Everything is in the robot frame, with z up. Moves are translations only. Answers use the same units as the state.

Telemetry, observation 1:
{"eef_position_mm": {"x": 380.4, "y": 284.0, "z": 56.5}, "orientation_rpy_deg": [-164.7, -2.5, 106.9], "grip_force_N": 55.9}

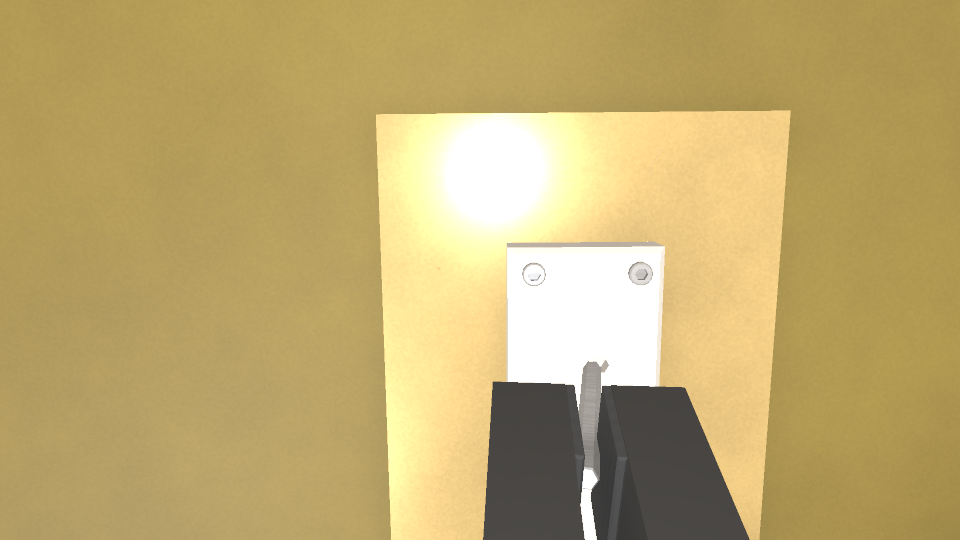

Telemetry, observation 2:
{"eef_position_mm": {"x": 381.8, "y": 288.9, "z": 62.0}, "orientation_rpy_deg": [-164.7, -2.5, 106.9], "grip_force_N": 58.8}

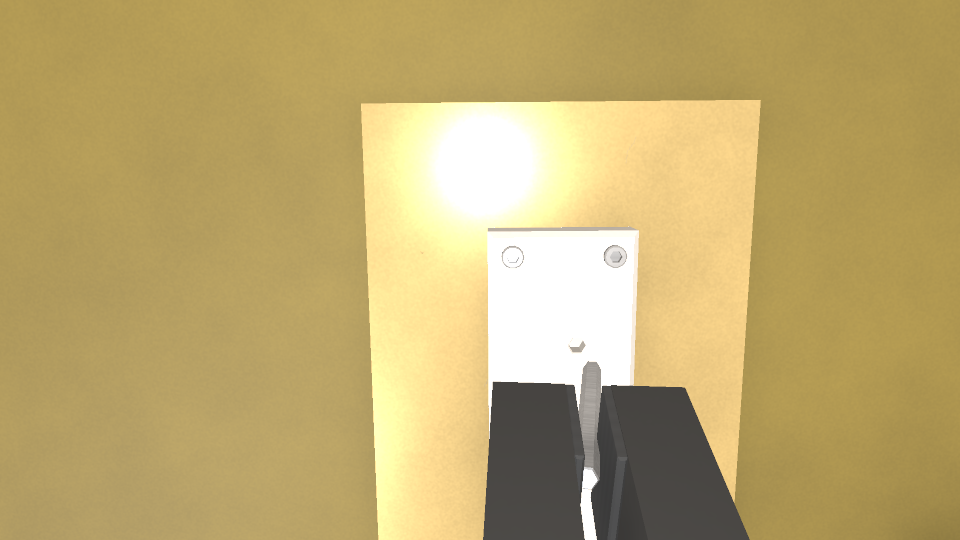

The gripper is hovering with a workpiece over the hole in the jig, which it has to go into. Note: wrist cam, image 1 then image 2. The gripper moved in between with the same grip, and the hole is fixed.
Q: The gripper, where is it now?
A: {"x": 381.8, "y": 288.9, "z": 62.0}

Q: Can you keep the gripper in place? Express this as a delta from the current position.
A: {"x": 0.0, "y": 0.0, "z": 0.0}

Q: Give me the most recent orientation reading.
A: [-164.7, -2.5, 106.9]

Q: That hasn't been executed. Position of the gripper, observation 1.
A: {"x": 380.4, "y": 284.0, "z": 56.5}
